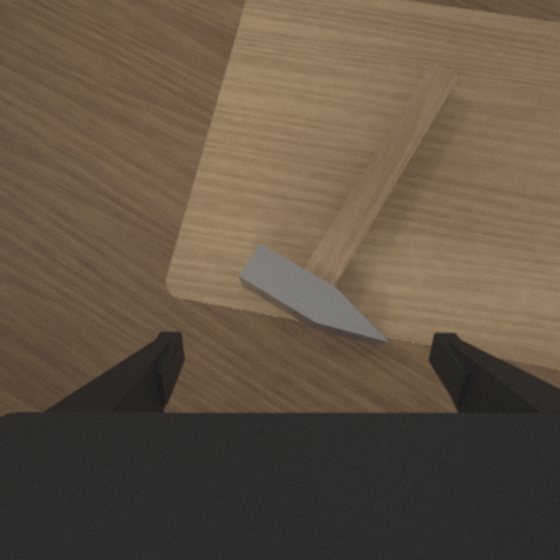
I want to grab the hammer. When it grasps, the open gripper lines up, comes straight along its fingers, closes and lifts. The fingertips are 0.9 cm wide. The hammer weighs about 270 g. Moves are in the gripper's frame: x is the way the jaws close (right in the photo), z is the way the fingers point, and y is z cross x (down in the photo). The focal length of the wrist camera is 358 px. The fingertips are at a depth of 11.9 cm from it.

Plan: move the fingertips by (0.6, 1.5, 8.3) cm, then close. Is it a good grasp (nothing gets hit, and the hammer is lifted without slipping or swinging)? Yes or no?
Yes

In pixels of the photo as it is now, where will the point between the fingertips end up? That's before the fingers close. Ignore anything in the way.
(306, 282)

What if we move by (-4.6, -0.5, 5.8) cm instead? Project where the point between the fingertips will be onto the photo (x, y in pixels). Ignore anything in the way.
(201, 267)

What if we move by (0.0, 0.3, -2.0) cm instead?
(312, 394)

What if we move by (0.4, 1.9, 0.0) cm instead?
(316, 392)

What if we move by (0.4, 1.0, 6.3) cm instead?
(304, 290)

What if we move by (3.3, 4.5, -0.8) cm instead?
(395, 463)

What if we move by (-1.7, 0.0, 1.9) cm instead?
(259, 318)

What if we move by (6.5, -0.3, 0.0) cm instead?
(504, 339)
